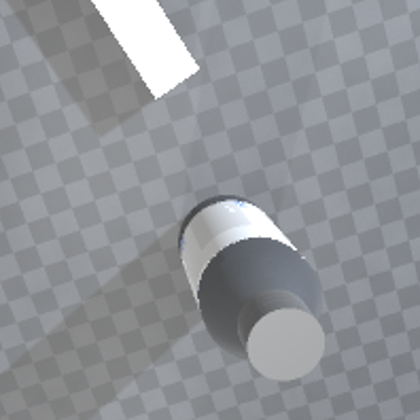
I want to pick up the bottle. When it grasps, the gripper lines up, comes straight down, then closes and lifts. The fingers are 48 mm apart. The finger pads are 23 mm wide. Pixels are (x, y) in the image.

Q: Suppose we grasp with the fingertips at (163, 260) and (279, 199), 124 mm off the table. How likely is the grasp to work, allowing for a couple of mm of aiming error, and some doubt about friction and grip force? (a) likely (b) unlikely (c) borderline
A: b
